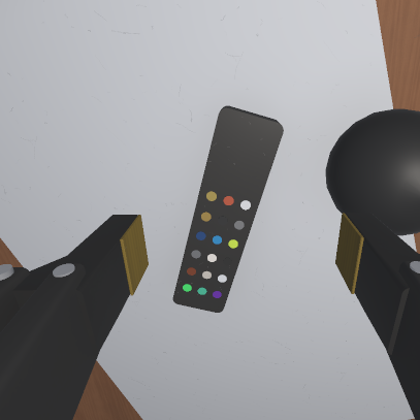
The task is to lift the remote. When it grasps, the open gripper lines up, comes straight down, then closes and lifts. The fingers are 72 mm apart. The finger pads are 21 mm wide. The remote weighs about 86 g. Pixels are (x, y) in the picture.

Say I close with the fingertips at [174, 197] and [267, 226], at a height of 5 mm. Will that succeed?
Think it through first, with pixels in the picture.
Way in: clear.
The fingers overlap it by 12 mm from their tips.
Width at the pads: 42 mm
Once gripped, the pads press on it head-on.
Weight: about 86 g
Center of mass: [222, 220], 4 mm horizontally from the middle of where it's gripped
The pads can hold that.
Answer: Yes.
